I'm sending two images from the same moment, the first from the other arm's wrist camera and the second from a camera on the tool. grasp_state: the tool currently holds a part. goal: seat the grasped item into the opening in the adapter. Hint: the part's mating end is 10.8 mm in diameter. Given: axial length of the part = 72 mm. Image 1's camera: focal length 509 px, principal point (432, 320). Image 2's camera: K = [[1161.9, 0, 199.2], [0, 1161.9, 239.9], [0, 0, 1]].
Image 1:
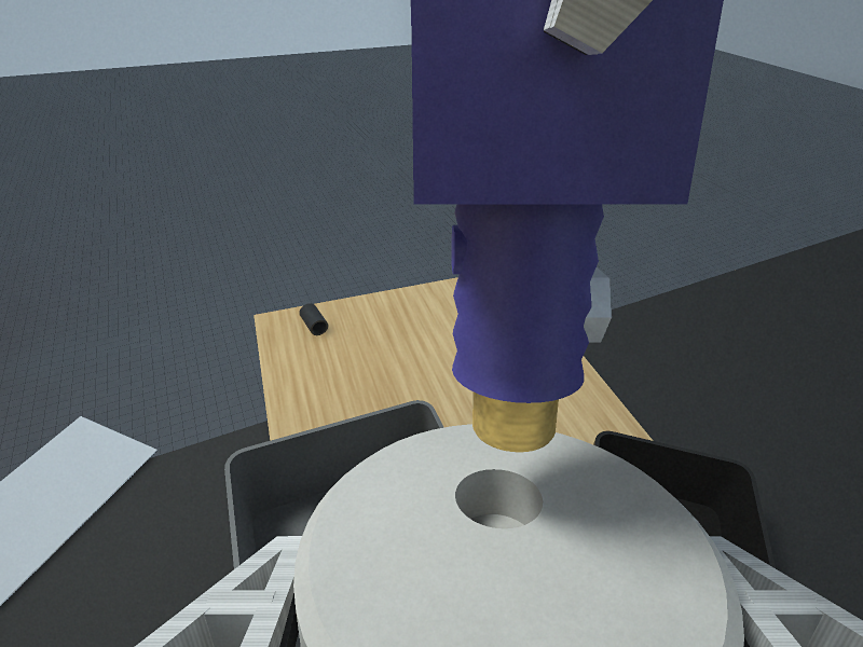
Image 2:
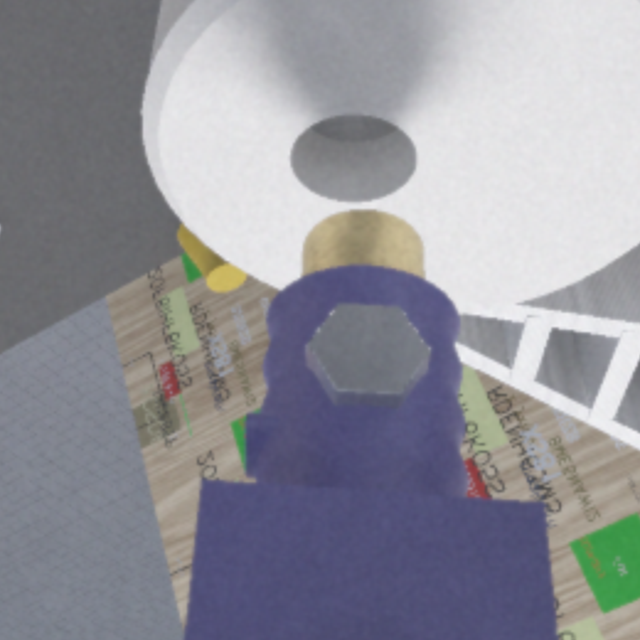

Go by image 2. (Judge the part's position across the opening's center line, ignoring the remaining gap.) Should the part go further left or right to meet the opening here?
left
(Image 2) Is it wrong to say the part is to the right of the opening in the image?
No
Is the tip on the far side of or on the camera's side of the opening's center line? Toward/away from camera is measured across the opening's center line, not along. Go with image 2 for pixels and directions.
camera's side
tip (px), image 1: (513, 428)
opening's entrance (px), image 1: (498, 496)
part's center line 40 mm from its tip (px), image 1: (535, 95)
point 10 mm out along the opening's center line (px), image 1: (502, 436)
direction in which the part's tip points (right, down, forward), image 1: [0.00, 0.93, 0.36]
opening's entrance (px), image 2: (353, 160)
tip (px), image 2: (363, 246)
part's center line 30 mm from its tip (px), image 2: (359, 563)
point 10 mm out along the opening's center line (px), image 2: (351, 239)
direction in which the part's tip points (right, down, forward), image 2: [0.10, -0.77, 0.64]
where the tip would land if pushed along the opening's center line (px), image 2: (364, 151)
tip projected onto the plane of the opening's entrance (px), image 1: (508, 501)
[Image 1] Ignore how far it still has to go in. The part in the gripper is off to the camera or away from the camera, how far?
To the camera, 1 mm.
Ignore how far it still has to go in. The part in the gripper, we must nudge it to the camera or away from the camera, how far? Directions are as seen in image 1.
Away from the camera, 1 mm.
